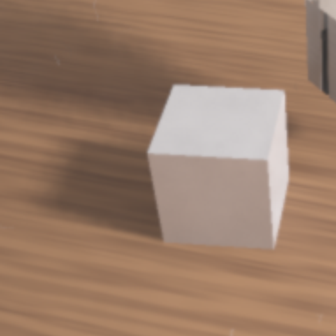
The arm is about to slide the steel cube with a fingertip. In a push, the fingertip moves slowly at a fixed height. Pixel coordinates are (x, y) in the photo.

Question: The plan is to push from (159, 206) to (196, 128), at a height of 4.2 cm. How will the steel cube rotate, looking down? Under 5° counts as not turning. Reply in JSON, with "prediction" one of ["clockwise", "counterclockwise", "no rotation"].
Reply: {"prediction": "clockwise"}

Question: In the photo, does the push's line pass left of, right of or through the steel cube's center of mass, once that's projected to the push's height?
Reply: Left of it
